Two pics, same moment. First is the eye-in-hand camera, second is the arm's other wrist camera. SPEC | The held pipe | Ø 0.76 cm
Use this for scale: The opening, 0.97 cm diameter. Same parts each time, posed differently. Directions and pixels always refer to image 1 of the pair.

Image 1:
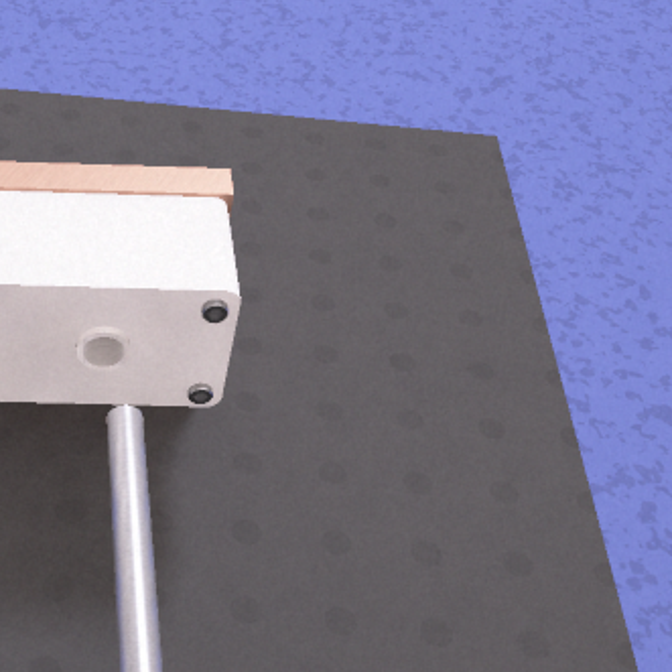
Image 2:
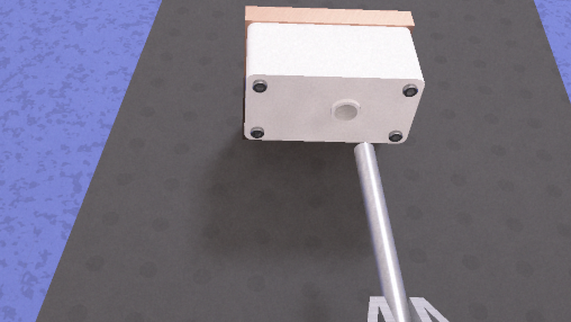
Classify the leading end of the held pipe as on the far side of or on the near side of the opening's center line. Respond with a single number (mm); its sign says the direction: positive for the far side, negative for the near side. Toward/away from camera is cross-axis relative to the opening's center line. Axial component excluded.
-4
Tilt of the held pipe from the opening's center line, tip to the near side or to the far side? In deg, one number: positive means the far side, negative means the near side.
1
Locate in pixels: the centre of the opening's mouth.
(103, 351)
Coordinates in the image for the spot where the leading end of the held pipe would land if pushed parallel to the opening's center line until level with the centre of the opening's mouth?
(122, 340)

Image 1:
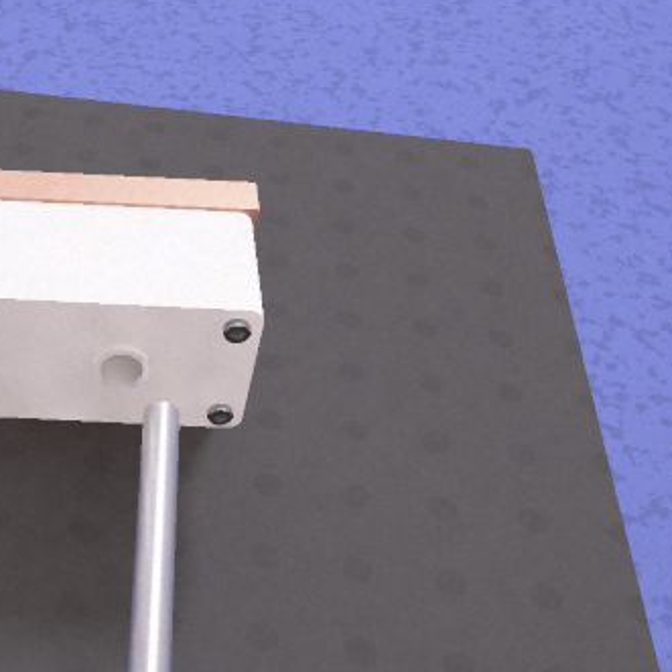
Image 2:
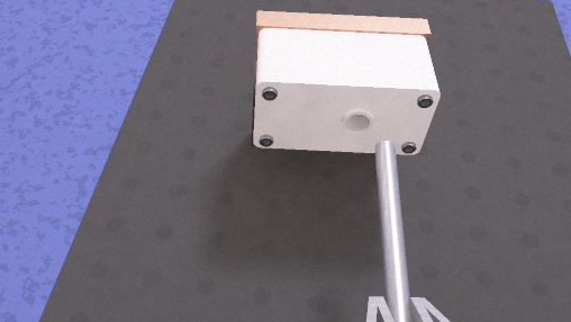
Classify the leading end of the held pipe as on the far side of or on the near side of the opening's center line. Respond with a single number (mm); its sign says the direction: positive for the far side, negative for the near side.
-3
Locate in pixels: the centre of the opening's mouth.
(121, 370)
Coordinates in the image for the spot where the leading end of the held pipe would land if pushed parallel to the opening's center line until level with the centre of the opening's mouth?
(160, 361)

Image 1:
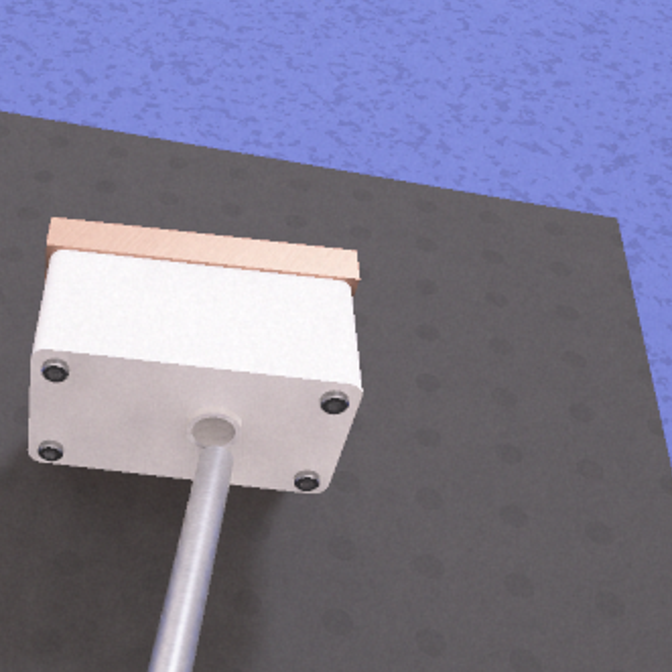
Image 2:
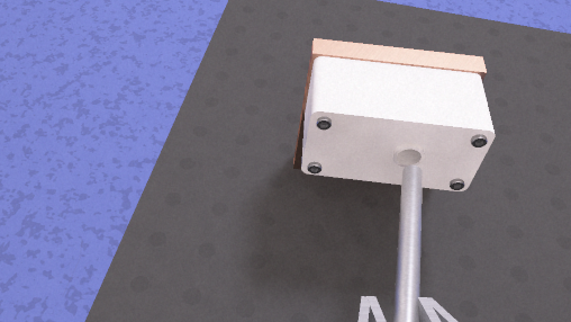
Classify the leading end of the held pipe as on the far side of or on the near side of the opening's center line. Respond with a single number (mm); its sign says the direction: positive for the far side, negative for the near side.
0
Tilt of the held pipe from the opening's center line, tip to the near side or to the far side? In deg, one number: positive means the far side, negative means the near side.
11
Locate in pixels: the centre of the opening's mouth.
(213, 431)
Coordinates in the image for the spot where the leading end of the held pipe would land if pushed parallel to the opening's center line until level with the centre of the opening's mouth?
(216, 431)

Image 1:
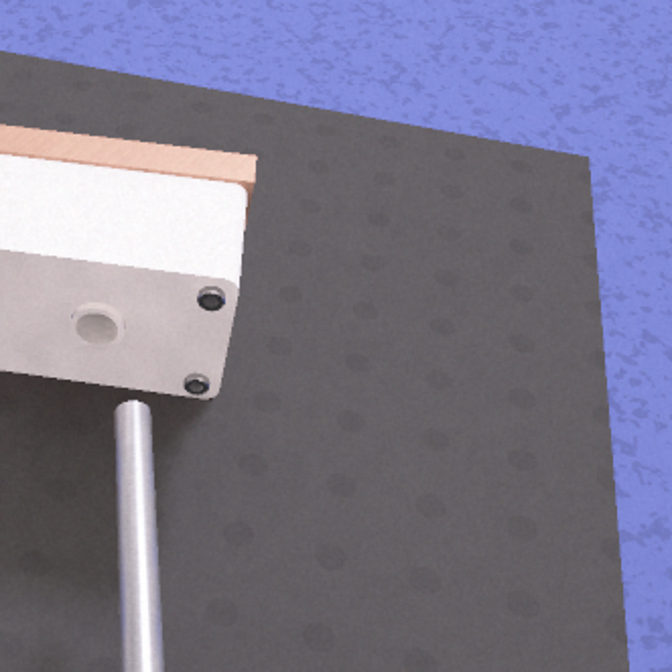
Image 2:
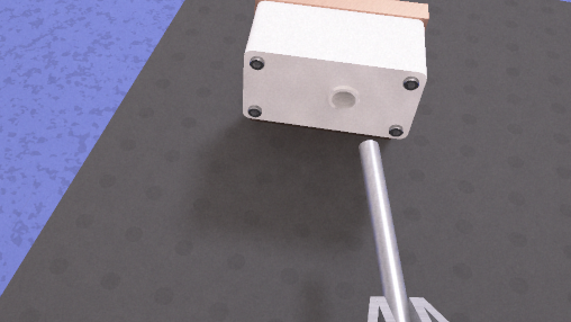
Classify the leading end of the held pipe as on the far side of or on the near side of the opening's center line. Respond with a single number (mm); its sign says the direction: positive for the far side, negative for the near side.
1
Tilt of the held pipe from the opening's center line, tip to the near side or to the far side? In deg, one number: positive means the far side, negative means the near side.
1
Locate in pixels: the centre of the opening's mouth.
(96, 329)
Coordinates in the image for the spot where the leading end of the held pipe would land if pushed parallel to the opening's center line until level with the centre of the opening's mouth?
(144, 341)

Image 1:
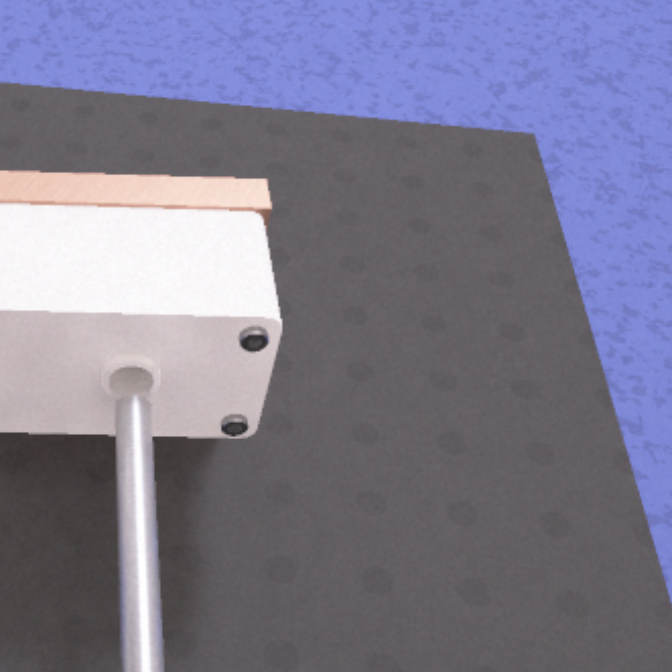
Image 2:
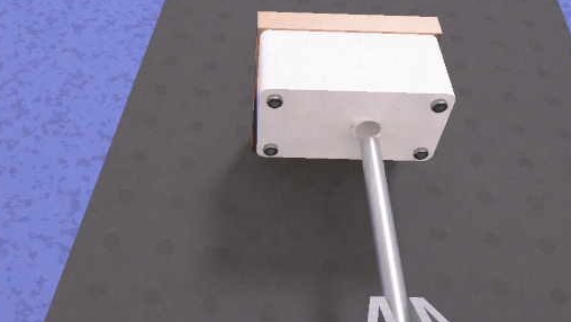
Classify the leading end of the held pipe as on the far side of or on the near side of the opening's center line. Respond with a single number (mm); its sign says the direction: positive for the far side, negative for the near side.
3
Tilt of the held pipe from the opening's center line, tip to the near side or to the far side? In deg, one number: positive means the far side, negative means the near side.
-1
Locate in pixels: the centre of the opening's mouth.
(131, 381)
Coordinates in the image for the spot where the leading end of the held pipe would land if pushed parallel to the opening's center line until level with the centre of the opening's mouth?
(132, 390)

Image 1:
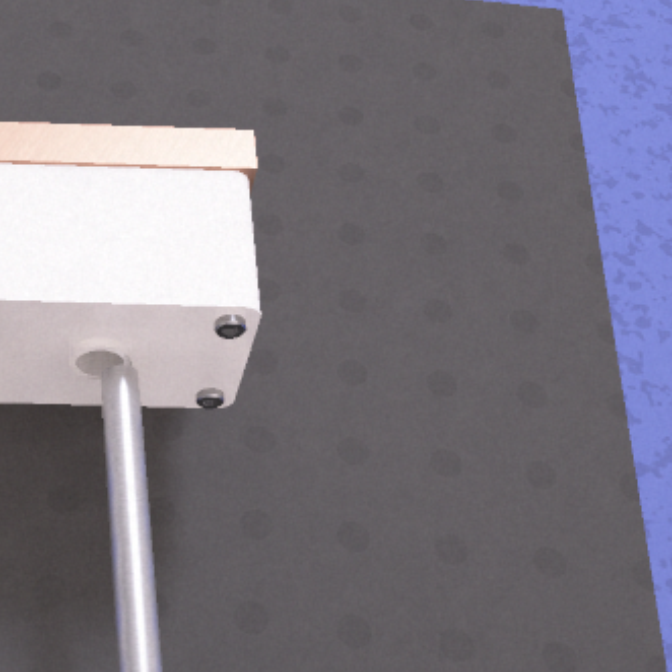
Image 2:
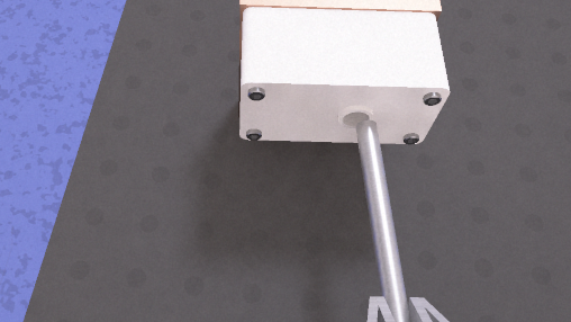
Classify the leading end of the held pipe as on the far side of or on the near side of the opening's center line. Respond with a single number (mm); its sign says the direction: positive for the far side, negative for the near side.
2
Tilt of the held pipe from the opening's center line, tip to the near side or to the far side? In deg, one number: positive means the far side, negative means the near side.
0
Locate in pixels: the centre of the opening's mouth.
(100, 363)
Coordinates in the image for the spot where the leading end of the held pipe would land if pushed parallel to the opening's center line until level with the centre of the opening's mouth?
(119, 368)
